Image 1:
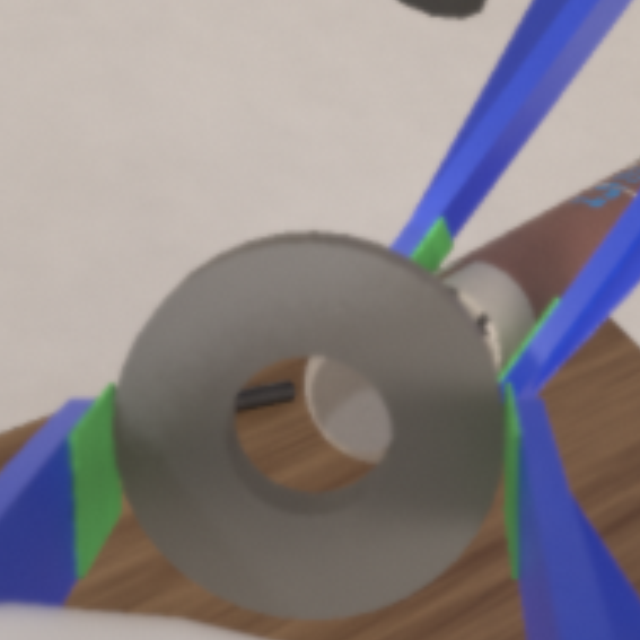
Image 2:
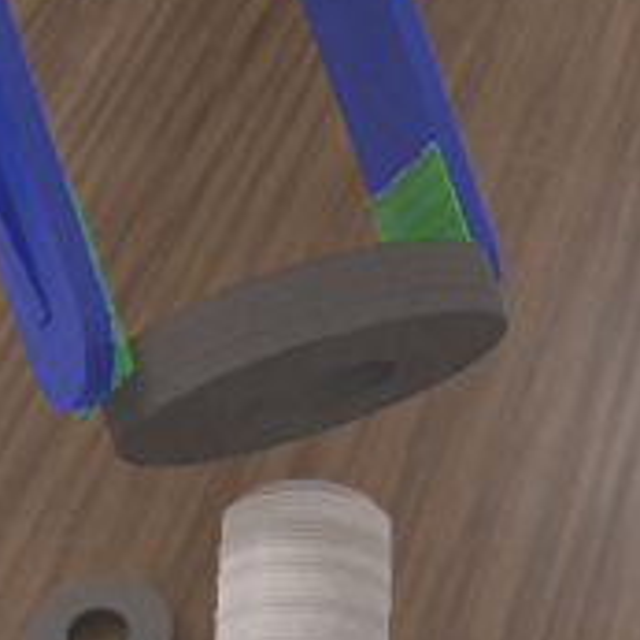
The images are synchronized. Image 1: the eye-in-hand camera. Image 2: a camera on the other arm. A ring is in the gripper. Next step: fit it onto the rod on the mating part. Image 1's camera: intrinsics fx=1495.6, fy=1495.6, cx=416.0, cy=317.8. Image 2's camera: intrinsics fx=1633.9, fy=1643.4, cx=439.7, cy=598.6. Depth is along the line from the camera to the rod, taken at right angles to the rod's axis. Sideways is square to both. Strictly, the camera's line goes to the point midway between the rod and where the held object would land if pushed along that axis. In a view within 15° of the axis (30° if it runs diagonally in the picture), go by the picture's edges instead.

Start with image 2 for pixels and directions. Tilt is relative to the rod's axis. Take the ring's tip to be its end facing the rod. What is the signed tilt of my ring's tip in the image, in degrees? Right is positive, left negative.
20.9°
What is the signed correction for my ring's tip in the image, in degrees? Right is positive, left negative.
-20.9°
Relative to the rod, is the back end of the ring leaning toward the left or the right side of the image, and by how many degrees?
Toward the left side, 20.9 degrees
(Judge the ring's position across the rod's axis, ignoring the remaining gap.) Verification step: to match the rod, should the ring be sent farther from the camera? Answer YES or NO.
YES
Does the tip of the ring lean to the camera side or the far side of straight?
It leans to the far side, by 13.3°.
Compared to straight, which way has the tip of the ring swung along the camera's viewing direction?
Away from the camera
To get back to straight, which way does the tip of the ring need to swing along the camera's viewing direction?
Toward the camera
